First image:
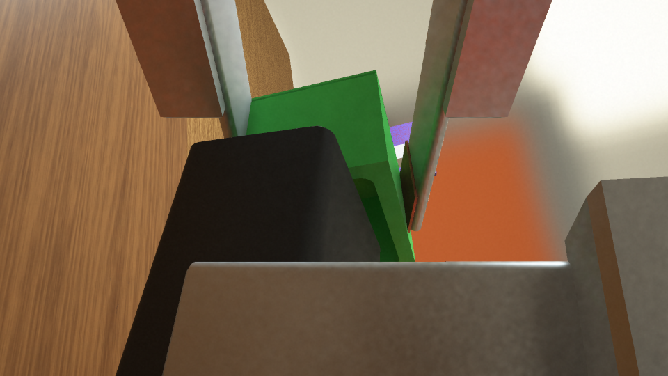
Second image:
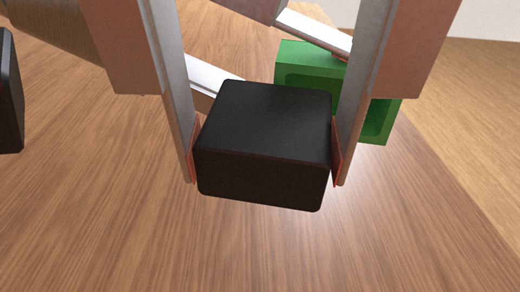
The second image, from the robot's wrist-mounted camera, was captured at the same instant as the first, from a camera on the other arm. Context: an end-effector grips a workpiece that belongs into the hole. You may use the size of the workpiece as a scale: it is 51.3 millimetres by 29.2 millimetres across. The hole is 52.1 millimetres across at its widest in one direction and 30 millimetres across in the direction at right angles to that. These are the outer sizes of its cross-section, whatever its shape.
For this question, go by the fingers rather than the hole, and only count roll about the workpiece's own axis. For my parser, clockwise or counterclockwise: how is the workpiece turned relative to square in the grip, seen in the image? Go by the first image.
clockwise
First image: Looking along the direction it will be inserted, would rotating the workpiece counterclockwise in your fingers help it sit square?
Yes
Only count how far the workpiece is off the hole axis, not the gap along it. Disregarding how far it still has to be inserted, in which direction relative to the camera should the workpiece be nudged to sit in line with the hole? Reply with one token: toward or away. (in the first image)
away
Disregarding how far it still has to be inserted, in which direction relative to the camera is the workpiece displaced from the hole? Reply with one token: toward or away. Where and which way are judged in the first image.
toward
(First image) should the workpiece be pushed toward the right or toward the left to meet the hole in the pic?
toward the right
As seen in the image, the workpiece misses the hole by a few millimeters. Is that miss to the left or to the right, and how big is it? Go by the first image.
To the left, 9.5 mm
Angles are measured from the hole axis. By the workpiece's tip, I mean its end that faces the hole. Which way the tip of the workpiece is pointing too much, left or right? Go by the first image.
It points too much to the right.
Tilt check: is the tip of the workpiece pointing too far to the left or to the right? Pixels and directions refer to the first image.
right
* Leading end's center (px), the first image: (300, 203)
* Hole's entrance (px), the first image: (337, 235)
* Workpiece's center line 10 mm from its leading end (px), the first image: (295, 242)
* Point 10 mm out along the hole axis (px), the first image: (339, 267)
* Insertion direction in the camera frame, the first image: [-0.03, -0.82, 0.56]
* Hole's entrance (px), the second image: (333, 106)
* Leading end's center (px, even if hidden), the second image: (275, 108)
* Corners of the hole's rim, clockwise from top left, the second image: (284, 72), (397, 85), (378, 137), (278, 124)
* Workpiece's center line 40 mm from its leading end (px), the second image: (261, 168)
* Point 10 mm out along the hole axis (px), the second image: (334, 117)
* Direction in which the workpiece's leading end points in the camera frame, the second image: [0.17, -0.68, 0.71]
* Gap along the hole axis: 5.9 mm
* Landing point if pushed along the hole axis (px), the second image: (276, 102)
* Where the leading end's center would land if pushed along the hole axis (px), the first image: (300, 183)
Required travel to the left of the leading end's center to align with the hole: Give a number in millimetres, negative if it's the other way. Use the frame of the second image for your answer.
-28.4
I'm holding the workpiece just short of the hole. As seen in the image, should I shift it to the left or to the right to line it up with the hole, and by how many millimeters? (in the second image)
To the right, 28.4 mm
